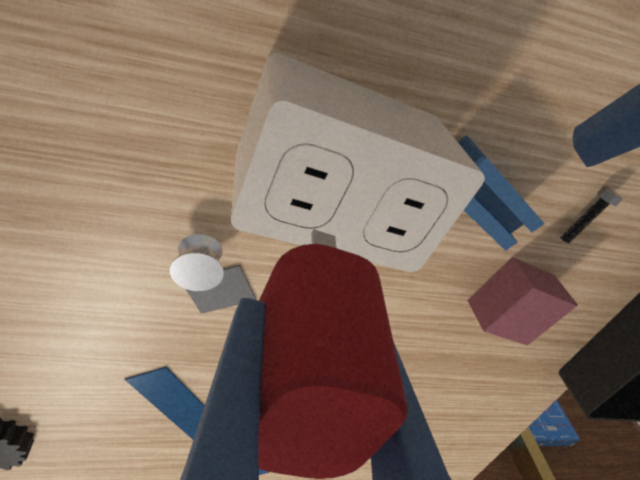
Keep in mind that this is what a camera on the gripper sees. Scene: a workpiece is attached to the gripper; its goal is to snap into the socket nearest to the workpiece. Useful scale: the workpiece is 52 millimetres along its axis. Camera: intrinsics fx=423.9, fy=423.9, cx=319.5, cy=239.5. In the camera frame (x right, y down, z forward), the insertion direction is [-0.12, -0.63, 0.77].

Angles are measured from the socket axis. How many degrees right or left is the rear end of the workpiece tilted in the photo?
5° left.
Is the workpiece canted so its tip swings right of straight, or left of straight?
Right
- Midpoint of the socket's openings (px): (308, 189)
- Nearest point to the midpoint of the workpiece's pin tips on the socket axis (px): (319, 249)
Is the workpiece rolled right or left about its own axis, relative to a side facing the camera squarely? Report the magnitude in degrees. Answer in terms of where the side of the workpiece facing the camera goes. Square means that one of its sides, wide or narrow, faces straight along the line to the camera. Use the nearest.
24° right
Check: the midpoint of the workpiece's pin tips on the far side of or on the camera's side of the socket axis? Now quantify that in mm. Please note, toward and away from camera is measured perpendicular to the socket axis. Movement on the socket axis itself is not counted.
0.4 mm to the far side
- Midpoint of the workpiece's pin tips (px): (314, 251)
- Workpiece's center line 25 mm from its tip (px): (316, 320)
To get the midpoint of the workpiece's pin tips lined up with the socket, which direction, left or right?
Right
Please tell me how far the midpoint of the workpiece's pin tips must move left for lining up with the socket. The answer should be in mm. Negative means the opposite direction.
-1.5
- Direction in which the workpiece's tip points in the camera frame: [-0.03, -0.60, 0.80]
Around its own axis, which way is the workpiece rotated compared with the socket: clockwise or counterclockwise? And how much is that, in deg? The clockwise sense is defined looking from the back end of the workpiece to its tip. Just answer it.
0°
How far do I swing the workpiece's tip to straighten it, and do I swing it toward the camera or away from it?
3°, toward the camera
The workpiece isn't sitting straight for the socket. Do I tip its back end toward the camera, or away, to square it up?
Away
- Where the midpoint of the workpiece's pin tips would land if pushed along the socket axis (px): (304, 191)
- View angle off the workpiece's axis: 39°
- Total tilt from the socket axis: 5°
